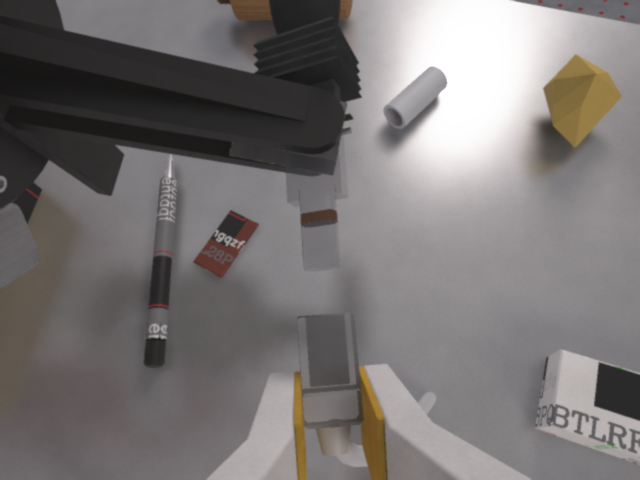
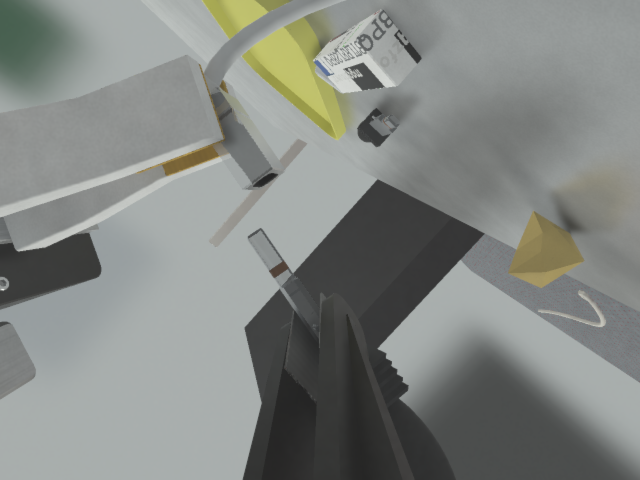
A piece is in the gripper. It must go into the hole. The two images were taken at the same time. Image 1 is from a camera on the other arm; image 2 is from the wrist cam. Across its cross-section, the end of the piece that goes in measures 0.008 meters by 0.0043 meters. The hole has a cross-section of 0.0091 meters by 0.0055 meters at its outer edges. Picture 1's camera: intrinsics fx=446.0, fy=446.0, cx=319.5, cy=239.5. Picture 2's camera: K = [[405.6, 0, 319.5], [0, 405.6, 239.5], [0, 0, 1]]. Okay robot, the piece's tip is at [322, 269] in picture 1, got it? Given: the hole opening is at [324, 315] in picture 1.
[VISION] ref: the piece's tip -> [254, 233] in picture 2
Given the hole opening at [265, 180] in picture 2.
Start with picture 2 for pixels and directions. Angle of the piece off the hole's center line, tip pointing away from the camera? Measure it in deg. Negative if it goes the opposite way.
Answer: -0.7

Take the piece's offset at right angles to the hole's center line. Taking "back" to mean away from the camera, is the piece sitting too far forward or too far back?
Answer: too far back

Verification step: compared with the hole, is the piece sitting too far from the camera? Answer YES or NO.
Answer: YES

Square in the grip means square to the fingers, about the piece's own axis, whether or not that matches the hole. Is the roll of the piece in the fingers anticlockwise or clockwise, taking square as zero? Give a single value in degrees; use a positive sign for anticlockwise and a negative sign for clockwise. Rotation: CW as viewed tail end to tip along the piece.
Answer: -23.9

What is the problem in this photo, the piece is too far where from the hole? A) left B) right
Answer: A

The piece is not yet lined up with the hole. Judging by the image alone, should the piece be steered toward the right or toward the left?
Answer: Toward the right

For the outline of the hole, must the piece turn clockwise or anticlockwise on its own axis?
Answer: Anticlockwise
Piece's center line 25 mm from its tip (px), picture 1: [315, 160]
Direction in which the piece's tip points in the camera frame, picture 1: [0.06, 0.98, -0.21]
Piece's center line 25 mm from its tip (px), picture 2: [308, 312]
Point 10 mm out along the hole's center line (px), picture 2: [287, 212]
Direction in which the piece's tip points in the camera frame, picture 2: [-0.57, -0.82, -0.01]
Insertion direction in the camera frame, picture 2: [-0.56, -0.83, 0.00]
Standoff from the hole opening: 9 mm
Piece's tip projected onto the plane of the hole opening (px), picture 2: [233, 203]
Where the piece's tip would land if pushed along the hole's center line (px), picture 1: [325, 312]
